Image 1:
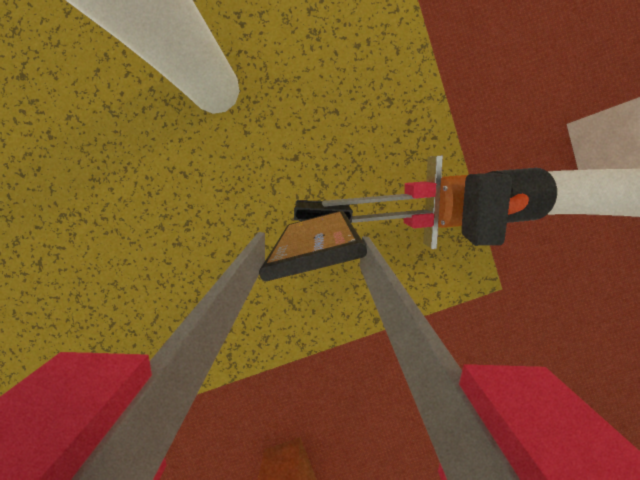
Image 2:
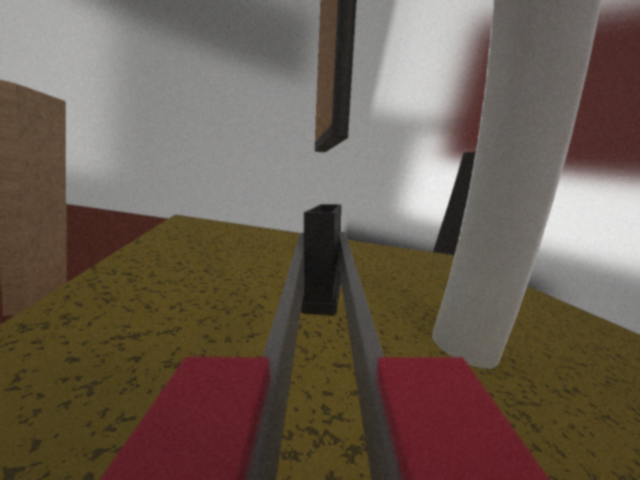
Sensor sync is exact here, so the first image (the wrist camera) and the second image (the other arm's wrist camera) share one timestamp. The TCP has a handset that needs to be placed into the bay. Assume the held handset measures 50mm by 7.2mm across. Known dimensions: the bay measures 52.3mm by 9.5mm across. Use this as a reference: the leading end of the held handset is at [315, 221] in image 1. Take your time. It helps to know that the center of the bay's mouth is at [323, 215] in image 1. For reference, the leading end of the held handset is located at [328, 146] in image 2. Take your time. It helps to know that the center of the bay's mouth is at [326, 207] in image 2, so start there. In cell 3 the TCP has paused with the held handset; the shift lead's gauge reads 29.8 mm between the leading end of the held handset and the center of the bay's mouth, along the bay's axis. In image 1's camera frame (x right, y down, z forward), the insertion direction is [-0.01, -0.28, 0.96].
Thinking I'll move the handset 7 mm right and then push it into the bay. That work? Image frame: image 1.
Not yet. Tilt the handset's rear end 2 degrees down in the image, pivoting on its tip. Roll it 17 degrees clockwise, as seen from its rear end. Then make that move, and guide it straight in.
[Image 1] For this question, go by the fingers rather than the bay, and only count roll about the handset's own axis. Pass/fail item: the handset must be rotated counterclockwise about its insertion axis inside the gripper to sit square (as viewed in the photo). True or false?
False
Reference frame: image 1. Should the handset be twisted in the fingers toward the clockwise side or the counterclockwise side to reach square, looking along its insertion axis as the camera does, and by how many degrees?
the clockwise side, 17 degrees
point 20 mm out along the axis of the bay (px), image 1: [323, 219]
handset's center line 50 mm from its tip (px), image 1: [314, 235]
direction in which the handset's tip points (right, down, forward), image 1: [0.00, -0.24, 0.97]
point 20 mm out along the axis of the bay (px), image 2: [326, 165]
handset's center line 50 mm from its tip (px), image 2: [334, 31]
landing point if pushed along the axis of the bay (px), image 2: [327, 206]
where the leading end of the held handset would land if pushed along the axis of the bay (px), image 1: [315, 214]
